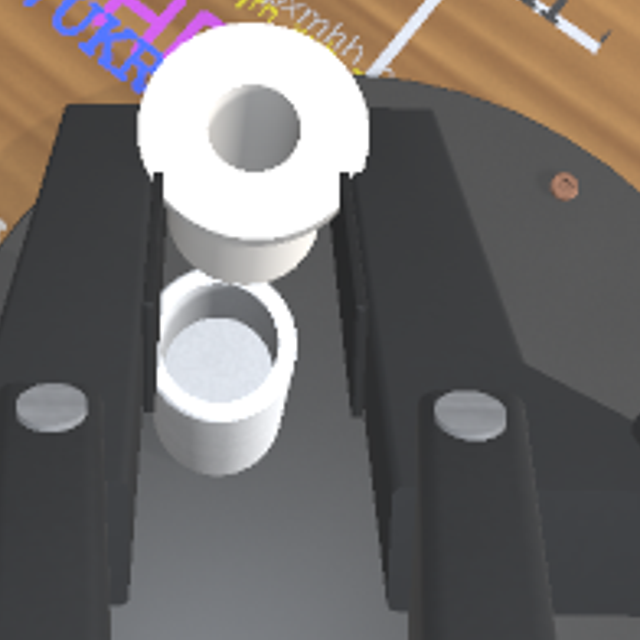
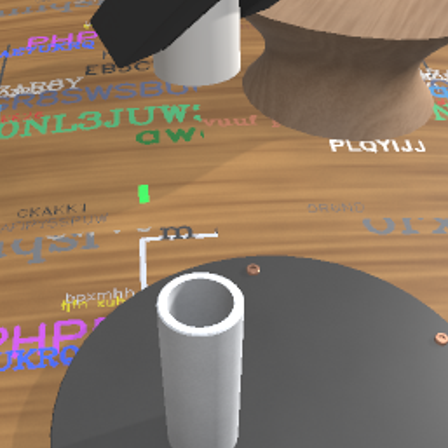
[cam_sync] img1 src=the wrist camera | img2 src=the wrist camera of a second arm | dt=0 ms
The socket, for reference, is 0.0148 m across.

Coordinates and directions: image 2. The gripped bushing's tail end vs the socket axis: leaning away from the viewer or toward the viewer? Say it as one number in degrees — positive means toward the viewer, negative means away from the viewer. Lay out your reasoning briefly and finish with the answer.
If it were straight, the gripped bushing would be seen about 61° from end-on
It's seen about 64° from end-on
Its tail end leans 64 - 61 = 3° away from the viewer, so its tip points toward the viewer
So: -3
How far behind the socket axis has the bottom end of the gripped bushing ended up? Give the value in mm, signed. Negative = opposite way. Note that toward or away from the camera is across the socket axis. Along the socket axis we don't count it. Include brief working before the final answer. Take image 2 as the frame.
Tip at (197,67), socket at (200,302)
Gap along the axis ≈ 56.9 mm
Pushed straight in, it lands at (201,293)
Its miss has a component of 8.3 px away from the viewer
Scale that way ≈ 3.3 px/mm
Offset = 8.3 / 3.3 = 2.5 mm
So: 2.5
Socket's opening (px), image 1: (219,342)
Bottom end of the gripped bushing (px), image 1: (243,211)
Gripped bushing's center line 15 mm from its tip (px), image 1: (250,156)
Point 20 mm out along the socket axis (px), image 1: (220,308)
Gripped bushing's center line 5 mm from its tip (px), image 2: (195,41)
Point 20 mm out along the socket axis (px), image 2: (198,234)
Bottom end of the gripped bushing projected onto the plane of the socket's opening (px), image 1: (234,329)
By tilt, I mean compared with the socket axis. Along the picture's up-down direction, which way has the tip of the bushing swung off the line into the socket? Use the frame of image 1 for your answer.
Downward
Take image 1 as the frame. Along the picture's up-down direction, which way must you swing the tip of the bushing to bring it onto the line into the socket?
Upward
